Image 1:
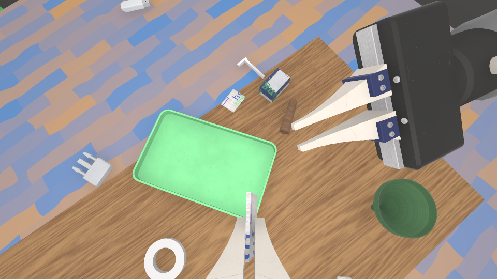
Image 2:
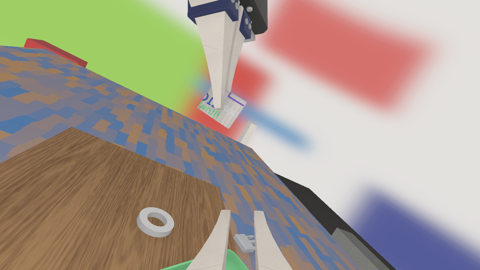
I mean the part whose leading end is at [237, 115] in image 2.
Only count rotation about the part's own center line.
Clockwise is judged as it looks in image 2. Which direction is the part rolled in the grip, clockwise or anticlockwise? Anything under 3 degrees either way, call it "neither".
clockwise
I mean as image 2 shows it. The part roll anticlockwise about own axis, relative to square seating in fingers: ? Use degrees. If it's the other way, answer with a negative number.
-9
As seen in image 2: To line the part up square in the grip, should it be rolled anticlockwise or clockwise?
anticlockwise
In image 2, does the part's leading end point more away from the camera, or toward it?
toward
